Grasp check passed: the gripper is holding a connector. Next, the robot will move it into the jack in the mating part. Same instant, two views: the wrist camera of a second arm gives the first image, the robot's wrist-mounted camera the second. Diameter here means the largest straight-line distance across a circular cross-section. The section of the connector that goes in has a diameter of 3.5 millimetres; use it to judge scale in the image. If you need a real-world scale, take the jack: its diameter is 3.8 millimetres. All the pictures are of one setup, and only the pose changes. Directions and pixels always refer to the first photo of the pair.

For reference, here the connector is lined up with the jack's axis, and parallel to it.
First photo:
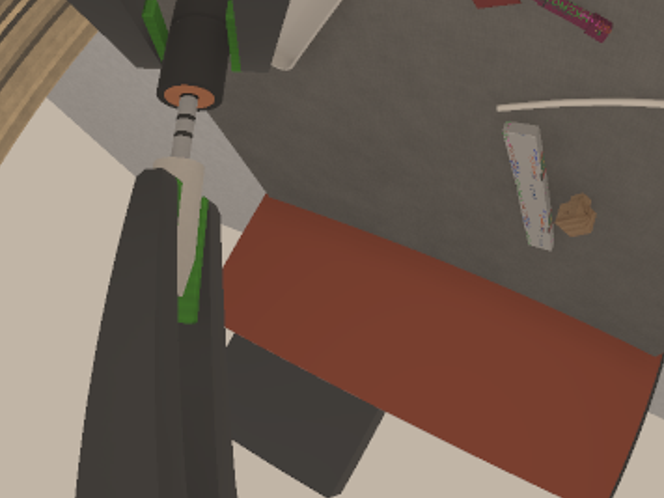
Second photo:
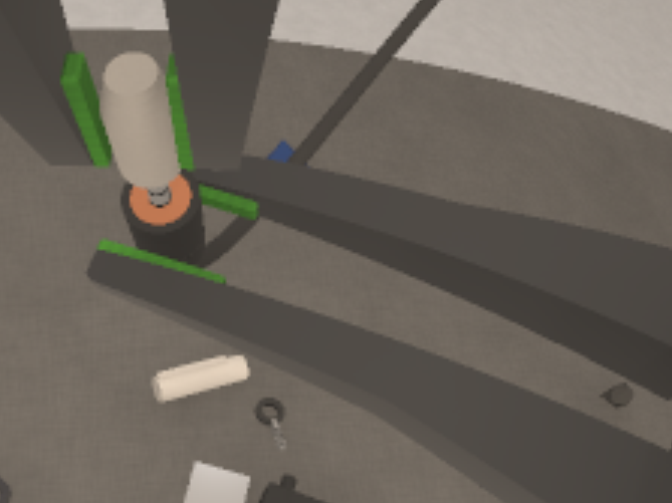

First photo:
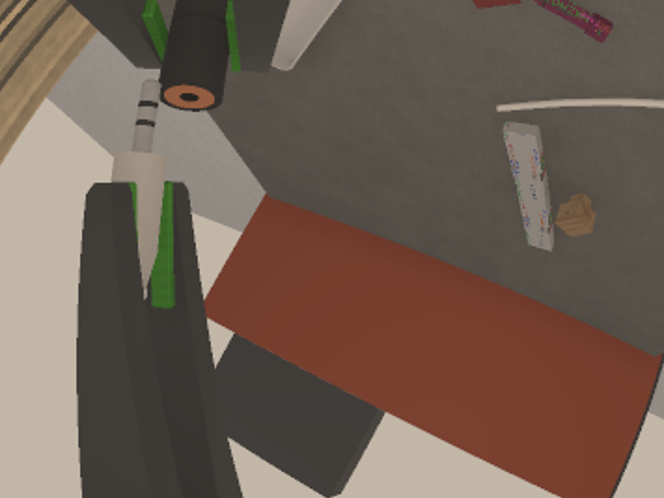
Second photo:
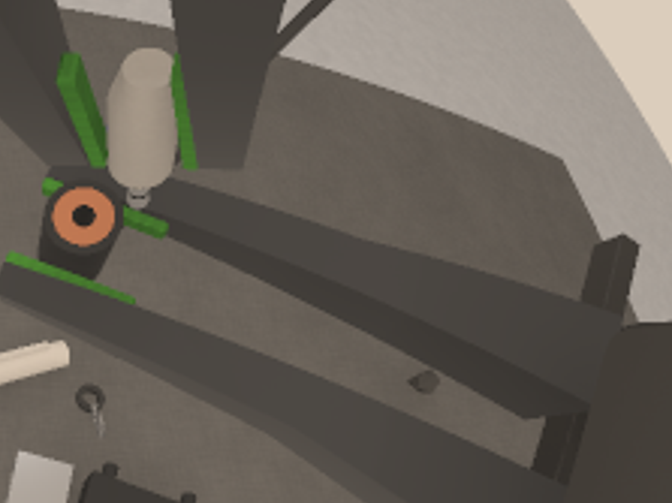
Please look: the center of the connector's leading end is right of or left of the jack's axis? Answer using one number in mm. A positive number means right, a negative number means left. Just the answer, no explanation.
-7.3

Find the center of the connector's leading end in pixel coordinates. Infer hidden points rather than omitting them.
(152, 81)

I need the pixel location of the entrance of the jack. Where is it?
(189, 97)

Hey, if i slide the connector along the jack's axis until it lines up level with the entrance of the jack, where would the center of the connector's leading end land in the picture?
(152, 79)

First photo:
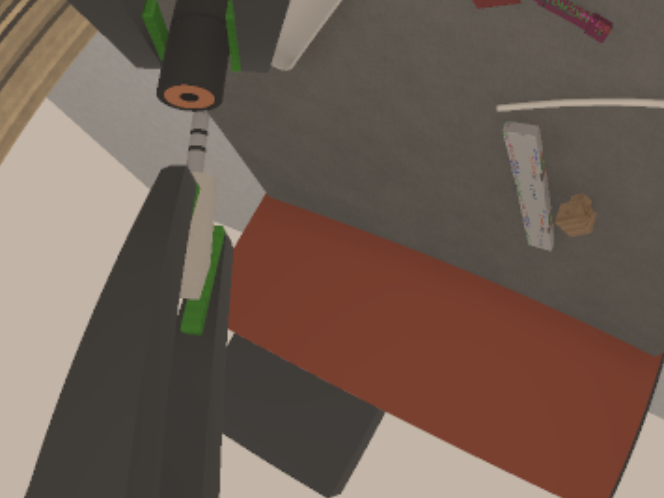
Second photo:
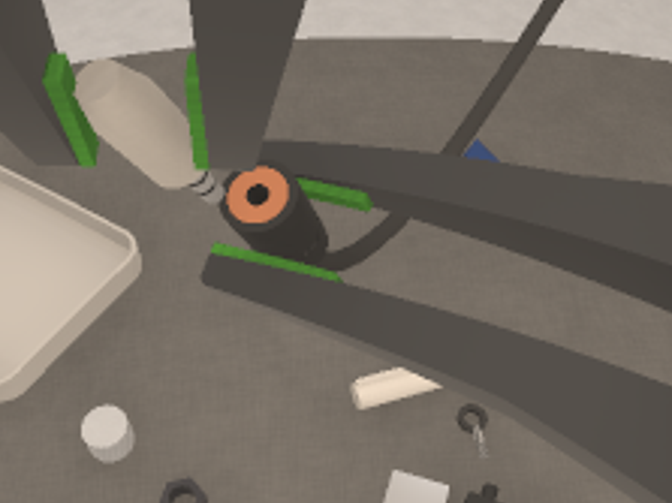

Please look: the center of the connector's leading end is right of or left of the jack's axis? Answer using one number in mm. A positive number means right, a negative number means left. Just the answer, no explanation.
2.9

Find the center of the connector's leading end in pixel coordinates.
(201, 113)

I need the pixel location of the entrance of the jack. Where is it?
(189, 97)

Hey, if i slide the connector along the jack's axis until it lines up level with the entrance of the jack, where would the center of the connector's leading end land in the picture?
(201, 112)

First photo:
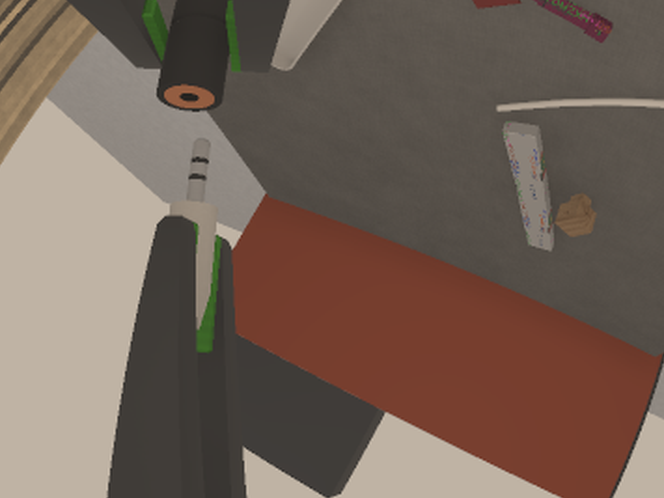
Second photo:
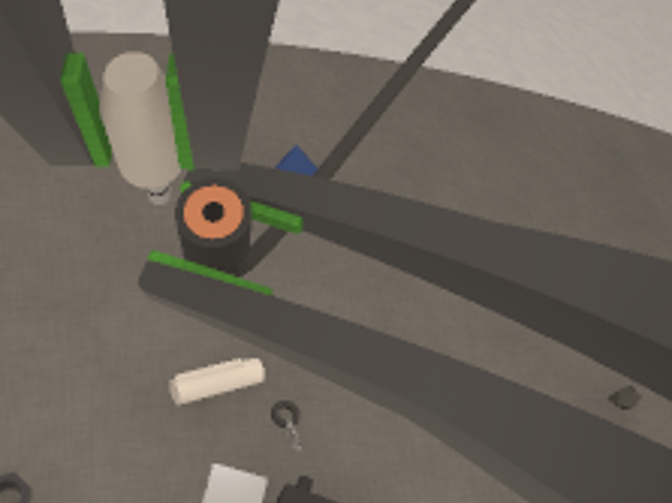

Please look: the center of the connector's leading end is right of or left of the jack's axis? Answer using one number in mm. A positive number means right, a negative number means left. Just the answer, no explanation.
3.8

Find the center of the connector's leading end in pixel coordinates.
(202, 140)

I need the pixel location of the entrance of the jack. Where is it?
(189, 97)

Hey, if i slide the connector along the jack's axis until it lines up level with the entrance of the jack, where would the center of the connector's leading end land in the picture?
(205, 115)
